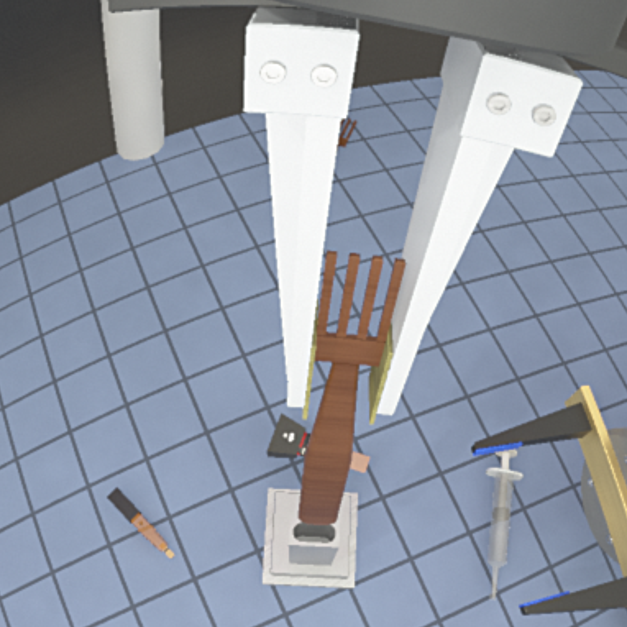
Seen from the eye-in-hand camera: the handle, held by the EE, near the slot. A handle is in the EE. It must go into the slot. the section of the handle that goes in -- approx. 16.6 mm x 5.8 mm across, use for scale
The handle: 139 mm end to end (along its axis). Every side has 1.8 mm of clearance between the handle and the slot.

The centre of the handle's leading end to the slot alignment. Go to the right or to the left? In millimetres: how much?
0 mm
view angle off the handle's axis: 27.1 deg
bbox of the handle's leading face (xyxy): [305, 517, 328, 525]
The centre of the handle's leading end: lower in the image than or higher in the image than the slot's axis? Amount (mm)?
0 mm
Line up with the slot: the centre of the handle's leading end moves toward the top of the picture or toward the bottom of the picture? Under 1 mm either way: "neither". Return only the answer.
neither
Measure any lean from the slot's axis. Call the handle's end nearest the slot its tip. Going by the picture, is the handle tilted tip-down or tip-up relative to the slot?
tip-down
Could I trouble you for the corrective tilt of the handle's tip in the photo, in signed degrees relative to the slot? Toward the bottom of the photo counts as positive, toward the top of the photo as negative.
-14.5°
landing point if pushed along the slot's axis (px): (314, 533)
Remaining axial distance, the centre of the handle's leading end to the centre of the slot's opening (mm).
Hard to tell when looking along the axis: roughly 4 to 33 mm. A look from the side would settle it.
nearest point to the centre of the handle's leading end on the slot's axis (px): (316, 520)
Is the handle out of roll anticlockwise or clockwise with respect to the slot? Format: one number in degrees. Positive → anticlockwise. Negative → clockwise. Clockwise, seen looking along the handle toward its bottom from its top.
0.0
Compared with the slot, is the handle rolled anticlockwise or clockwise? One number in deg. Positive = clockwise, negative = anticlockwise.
0.0
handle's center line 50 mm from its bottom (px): (328, 457)
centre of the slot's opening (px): (314, 532)
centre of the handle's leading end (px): (316, 521)
